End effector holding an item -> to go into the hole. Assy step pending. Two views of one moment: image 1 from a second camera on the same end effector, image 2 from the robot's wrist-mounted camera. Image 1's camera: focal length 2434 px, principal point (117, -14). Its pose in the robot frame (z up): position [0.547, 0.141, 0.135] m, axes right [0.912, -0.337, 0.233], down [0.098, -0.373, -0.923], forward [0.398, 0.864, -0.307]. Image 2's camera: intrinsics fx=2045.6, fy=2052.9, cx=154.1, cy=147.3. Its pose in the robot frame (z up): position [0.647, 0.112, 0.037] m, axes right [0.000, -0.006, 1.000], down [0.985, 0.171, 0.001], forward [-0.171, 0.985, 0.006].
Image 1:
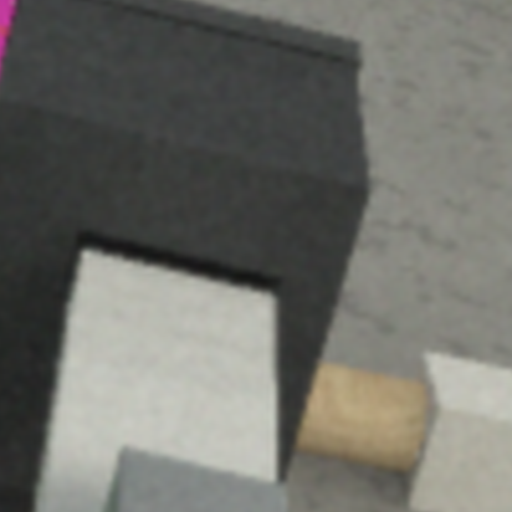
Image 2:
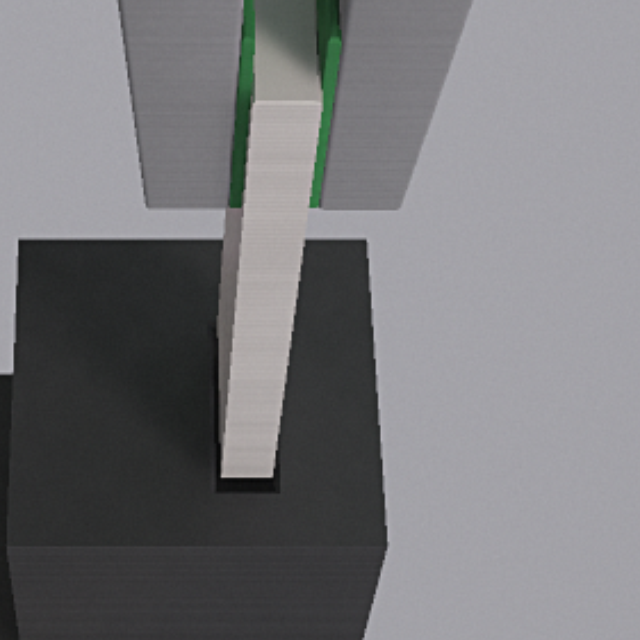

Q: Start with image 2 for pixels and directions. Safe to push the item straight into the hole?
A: Yes. It's lined up and straight, so slide it straight in.
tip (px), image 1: (171, 297)
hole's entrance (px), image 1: (169, 286)
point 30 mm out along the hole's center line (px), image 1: (157, 456)
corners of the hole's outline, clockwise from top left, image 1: (78, 233), (276, 281), (259, 339), (63, 291)
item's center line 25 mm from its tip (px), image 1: (161, 436)
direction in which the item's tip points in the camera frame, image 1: [0.05, -0.30, 0.95]
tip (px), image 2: (244, 398)
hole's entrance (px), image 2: (243, 405)
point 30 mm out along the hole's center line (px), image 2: (258, 248)
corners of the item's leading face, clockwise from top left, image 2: (217, 321), (266, 321), (272, 478), (221, 478)
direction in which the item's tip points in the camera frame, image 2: [-0.01, 0.55, 0.84]
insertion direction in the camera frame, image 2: [-0.01, 0.55, 0.84]
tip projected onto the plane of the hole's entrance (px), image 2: (243, 407)
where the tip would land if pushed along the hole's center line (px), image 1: (172, 287)
